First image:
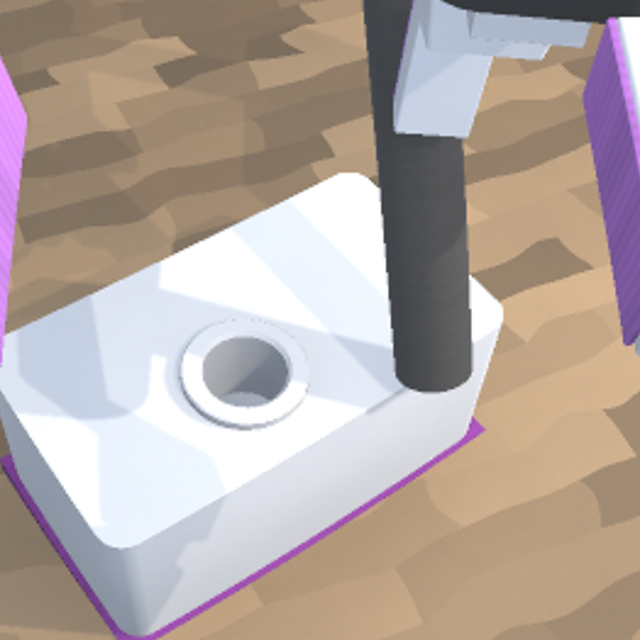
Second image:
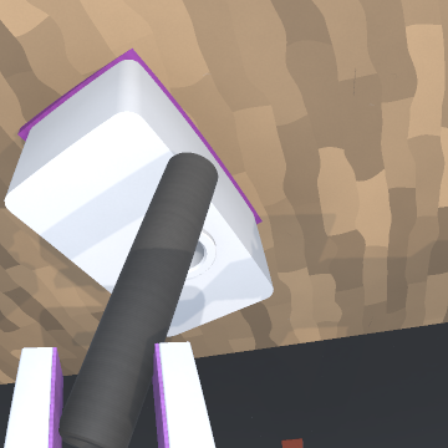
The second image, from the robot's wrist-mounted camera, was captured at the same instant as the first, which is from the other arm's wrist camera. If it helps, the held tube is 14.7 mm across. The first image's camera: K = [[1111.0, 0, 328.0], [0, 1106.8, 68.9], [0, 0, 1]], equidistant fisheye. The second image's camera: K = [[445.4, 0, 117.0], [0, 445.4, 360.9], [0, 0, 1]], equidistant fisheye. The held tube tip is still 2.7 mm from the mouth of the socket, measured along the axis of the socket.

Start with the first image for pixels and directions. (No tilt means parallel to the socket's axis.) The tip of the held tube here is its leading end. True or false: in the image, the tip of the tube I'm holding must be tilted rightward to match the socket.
False
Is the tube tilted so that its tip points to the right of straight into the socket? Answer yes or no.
yes
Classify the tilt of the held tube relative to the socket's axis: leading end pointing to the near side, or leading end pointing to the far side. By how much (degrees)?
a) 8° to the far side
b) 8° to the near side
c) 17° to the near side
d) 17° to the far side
c
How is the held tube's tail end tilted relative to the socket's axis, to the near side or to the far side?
far side
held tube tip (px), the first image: [434, 368]
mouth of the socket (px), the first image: [244, 368]
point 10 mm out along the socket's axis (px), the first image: [245, 337]
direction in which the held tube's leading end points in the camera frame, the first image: [0.10, 0.92, 0.37]
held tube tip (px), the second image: [192, 172]
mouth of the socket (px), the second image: [180, 255]
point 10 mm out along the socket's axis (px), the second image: [182, 277]
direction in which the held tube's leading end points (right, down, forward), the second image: [0.33, -0.88, 0.35]
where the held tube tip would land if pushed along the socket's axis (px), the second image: [191, 167]
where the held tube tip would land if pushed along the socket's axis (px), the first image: [431, 376]
